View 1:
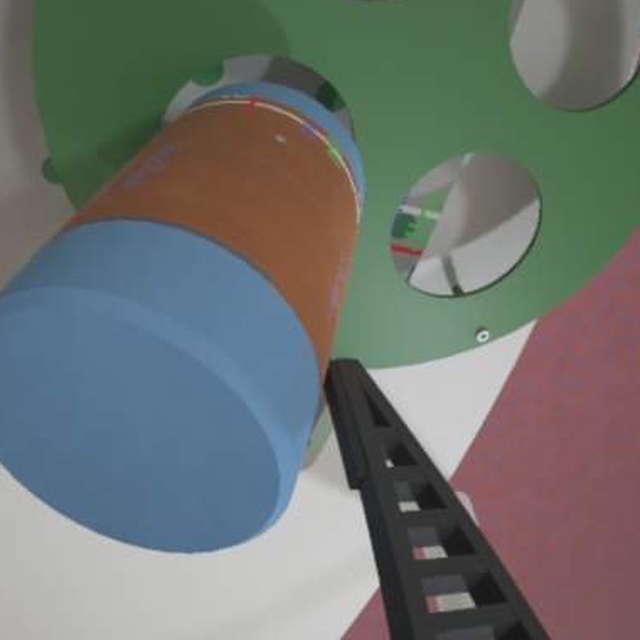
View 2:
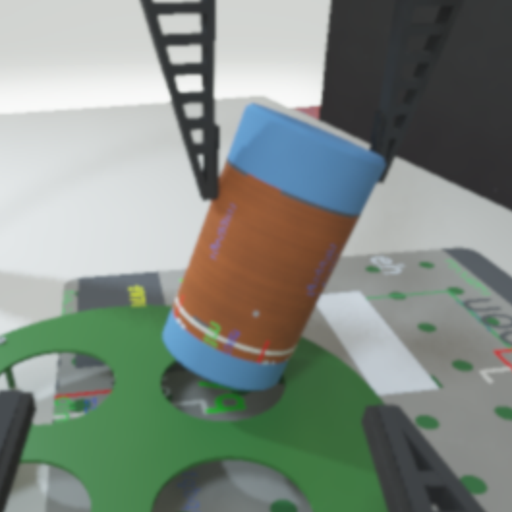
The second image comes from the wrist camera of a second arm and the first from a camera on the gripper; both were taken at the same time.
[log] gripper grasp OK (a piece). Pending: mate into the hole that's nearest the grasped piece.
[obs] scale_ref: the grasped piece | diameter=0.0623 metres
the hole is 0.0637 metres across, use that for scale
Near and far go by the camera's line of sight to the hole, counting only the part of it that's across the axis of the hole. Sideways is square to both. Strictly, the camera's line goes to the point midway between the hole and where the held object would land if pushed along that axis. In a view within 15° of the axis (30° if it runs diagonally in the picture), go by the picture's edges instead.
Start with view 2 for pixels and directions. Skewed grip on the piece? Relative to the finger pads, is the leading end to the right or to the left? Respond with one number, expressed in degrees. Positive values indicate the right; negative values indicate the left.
-21
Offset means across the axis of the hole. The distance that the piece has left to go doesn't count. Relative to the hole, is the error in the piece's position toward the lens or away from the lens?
Away from the lens
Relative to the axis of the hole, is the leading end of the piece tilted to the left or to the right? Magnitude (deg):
Left, 20°
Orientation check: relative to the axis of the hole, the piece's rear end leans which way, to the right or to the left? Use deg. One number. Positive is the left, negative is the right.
-20
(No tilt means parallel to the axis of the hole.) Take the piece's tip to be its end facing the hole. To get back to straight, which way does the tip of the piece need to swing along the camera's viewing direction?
Away from the camera
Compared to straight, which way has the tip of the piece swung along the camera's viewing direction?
Toward the camera
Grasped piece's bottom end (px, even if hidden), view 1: [262, 179]
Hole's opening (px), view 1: [257, 150]
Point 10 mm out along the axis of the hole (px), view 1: [262, 164]
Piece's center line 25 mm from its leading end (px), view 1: [241, 215]
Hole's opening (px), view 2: [222, 380]
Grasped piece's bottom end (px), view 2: [220, 356]
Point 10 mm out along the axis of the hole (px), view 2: [223, 364]
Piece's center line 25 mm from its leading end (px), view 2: [239, 313]
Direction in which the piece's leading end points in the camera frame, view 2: [-0.34, 0.81, 0.48]
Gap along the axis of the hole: 12.5 mm
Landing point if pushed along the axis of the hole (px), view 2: [220, 376]
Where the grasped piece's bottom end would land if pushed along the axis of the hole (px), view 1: [256, 161]
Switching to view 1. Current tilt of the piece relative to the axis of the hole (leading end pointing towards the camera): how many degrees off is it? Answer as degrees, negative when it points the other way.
-9
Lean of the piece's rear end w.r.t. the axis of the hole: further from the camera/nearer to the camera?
Nearer
